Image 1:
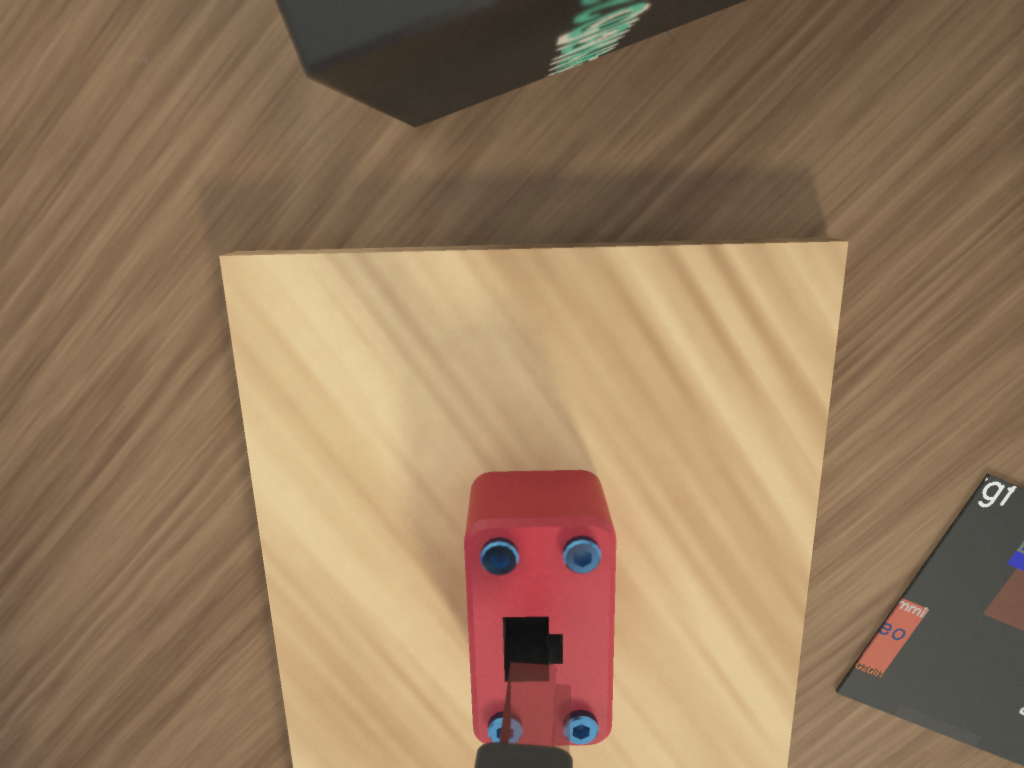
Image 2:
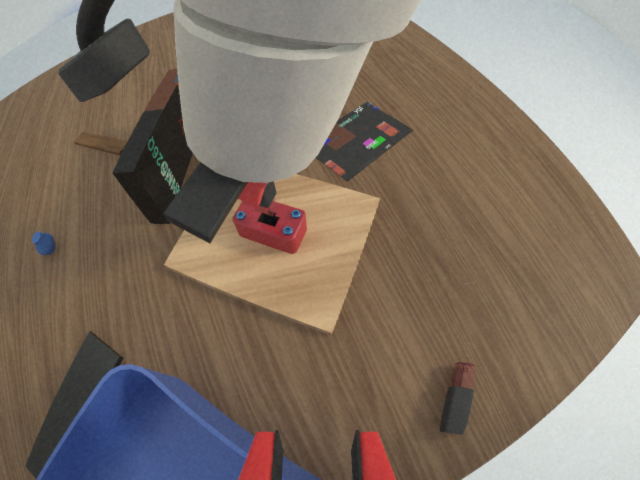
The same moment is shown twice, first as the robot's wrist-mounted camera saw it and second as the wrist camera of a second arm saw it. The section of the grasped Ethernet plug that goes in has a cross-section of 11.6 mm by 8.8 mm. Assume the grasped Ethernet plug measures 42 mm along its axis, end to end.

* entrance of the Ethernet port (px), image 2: (268, 219)
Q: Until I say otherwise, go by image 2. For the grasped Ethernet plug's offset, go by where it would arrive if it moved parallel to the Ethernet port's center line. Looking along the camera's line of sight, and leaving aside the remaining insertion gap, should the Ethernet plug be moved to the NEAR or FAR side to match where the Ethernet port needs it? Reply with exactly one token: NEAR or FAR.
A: NEAR
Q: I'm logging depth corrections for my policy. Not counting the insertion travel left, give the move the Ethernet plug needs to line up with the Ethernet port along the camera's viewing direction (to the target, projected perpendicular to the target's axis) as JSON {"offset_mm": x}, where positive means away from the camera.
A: {"offset_mm": -0.7}
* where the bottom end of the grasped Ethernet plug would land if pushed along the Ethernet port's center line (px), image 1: (531, 649)
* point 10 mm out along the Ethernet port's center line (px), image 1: (527, 694)
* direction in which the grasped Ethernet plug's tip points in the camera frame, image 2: [0.02, 0.38, 0.92]
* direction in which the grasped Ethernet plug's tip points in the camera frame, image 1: [0.10, -0.33, 0.94]
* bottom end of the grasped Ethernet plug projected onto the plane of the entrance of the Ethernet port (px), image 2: (268, 218)
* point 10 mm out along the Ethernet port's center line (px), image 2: (265, 210)
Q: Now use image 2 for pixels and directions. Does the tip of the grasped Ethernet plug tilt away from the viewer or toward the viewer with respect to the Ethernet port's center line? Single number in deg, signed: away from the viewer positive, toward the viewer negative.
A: 6
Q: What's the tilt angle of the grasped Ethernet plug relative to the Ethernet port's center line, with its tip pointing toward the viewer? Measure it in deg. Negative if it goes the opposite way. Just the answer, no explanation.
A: -6
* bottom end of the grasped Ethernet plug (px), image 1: (533, 694)
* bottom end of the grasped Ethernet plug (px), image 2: (266, 209)
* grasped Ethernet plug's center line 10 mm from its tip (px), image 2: (263, 200)
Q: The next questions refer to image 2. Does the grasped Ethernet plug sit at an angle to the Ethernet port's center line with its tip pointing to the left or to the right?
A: right
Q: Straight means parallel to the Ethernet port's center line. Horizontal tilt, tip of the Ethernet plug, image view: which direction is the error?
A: Right
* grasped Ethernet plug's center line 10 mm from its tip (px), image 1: (527, 750)
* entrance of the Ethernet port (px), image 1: (526, 649)
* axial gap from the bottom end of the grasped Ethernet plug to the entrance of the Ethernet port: 10.2 mm
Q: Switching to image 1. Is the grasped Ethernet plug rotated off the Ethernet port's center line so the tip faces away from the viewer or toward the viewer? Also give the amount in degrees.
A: toward, 2 degrees
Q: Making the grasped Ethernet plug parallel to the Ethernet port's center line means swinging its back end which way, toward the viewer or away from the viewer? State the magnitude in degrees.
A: toward, 2 degrees
